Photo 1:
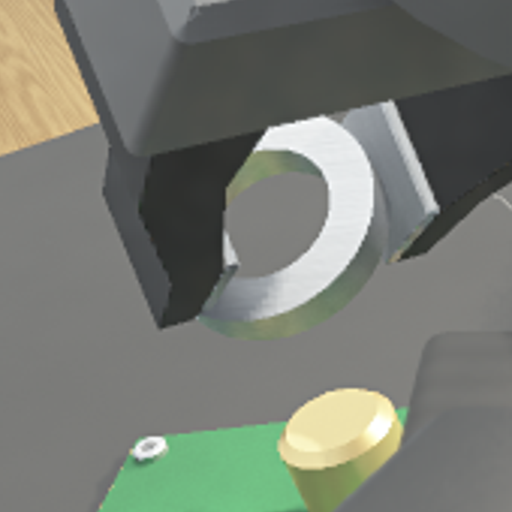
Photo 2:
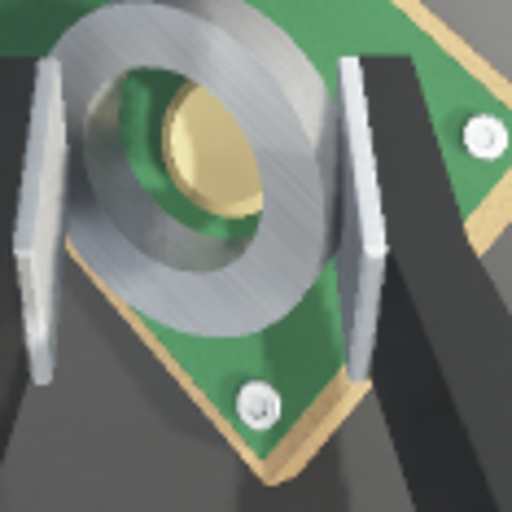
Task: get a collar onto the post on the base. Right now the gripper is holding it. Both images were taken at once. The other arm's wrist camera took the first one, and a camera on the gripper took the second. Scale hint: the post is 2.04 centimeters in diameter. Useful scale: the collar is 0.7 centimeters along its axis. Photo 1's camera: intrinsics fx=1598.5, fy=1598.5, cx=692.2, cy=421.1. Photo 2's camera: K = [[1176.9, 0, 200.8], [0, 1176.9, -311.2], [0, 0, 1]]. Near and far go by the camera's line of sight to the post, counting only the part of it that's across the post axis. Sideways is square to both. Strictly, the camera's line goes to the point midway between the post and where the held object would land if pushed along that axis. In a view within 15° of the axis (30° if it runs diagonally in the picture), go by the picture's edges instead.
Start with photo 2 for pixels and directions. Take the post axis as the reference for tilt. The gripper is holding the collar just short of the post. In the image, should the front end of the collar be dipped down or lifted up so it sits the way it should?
down
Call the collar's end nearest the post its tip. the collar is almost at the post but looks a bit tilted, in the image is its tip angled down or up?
its tip is angled up.
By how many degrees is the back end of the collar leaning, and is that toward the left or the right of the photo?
17°, toward the left.
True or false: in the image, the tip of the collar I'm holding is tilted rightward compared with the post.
True
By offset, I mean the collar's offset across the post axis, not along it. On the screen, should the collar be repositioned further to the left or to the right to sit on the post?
It should be repositioned further to the left.
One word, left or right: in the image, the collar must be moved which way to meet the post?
left
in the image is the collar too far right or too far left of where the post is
too far right
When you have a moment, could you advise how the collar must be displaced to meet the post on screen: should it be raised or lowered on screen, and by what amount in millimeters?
Lowered, 2.0 mm
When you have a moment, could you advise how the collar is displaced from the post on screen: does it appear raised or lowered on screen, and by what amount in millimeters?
Raised, 2.0 mm
